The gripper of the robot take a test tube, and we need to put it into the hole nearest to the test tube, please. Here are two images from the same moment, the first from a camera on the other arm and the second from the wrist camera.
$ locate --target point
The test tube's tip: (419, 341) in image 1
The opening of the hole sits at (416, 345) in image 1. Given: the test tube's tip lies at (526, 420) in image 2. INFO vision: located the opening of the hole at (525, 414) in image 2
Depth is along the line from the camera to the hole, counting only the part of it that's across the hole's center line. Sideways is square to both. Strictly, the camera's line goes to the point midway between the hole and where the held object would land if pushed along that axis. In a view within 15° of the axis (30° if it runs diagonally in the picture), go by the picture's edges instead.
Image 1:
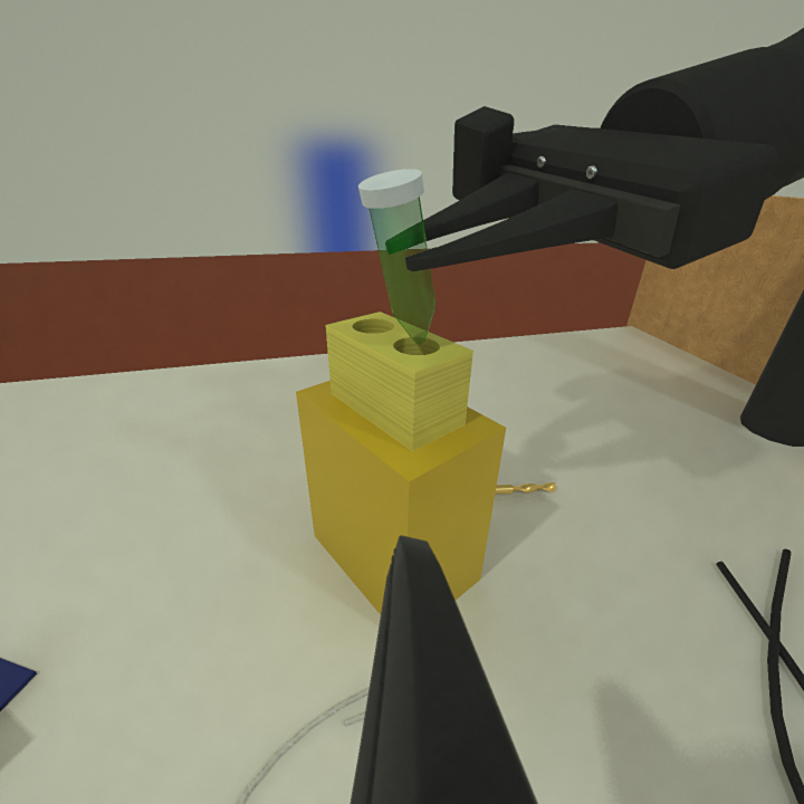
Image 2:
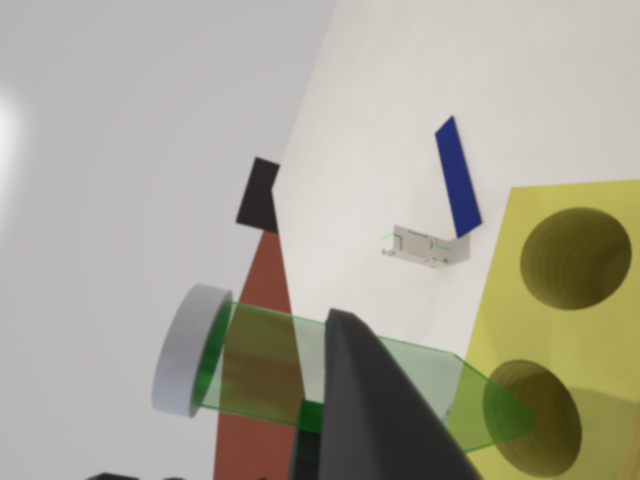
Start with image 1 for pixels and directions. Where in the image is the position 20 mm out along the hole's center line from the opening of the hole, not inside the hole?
(417, 307)
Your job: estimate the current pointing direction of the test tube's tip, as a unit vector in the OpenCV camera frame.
[0.18, 0.74, 0.65]
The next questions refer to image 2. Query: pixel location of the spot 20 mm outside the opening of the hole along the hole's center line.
(457, 407)
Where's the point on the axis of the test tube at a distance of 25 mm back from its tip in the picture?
(418, 396)
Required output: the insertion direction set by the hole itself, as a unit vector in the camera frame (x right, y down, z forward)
[0.91, 0.24, 0.33]
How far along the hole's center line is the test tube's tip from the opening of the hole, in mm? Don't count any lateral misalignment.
2 mm
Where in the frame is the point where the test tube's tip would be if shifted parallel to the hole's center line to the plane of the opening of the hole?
(532, 421)
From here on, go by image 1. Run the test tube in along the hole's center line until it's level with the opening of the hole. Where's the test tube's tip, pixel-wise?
(419, 345)
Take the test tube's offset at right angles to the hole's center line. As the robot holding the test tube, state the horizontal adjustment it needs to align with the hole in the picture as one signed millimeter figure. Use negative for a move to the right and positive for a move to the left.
+2 mm
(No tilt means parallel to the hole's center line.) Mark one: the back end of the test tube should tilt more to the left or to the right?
right
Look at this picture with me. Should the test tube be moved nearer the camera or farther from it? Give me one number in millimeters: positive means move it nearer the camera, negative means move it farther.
+1 mm
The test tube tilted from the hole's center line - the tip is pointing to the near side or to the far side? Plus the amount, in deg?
Far side, 11 degrees
